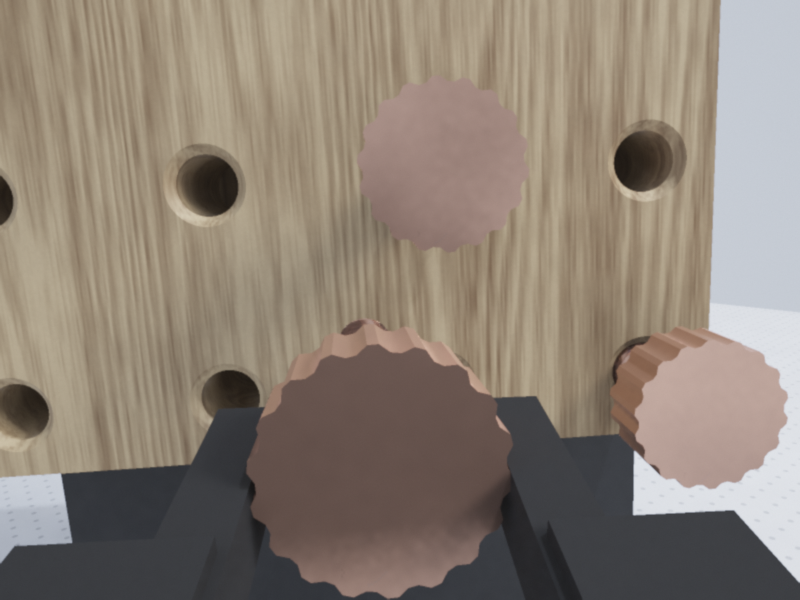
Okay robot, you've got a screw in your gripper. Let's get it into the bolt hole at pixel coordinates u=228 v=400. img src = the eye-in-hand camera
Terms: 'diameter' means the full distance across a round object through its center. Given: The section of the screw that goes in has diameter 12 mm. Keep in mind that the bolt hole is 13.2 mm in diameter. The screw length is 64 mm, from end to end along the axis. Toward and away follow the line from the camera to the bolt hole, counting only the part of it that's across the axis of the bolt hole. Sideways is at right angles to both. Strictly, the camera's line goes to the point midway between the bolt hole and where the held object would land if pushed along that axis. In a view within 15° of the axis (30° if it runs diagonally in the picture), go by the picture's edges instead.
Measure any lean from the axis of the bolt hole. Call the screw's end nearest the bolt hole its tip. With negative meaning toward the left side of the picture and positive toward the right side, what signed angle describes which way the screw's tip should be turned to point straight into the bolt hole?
+2°
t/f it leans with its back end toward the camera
true
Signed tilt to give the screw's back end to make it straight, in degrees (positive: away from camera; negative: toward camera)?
+3°
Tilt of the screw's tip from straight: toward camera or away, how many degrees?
Away, 3°
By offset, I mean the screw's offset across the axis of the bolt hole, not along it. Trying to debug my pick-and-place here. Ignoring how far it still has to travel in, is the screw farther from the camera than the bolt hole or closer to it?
Closer
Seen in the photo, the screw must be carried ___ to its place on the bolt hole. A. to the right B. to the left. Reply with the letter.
B
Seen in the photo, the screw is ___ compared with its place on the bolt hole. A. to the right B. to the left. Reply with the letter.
A
